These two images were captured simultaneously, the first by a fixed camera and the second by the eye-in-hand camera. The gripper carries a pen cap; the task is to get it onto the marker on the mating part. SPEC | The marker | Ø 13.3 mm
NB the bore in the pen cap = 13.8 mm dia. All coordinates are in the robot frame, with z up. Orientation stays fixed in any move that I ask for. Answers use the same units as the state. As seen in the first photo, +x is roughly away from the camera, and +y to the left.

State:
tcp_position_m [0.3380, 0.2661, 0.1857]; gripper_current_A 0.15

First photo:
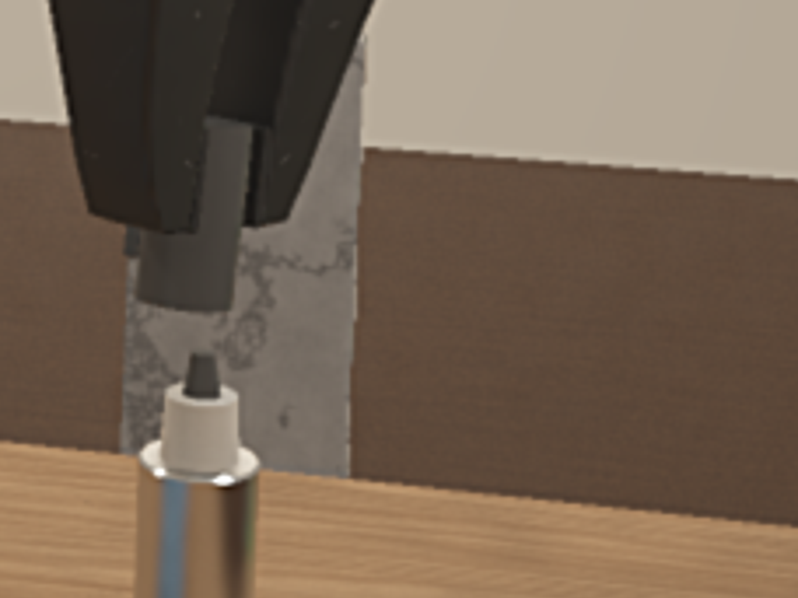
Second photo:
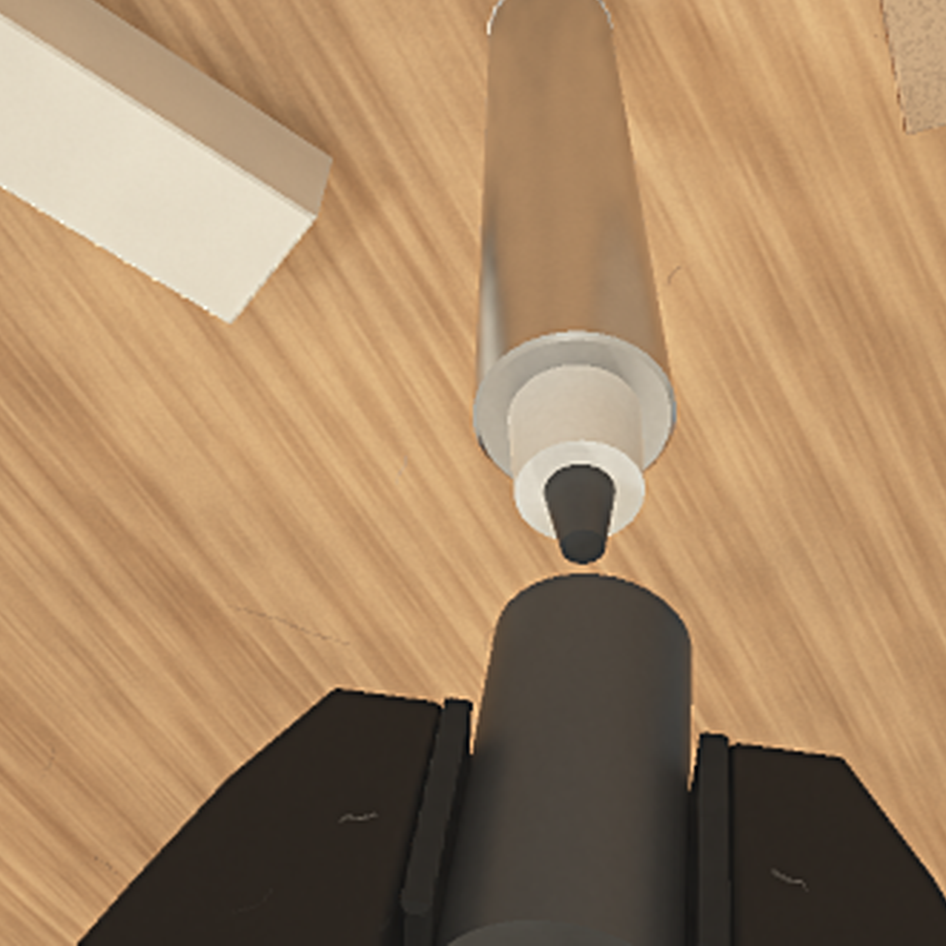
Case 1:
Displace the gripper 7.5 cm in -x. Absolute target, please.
[0.2630, 0.2661, 0.1857]
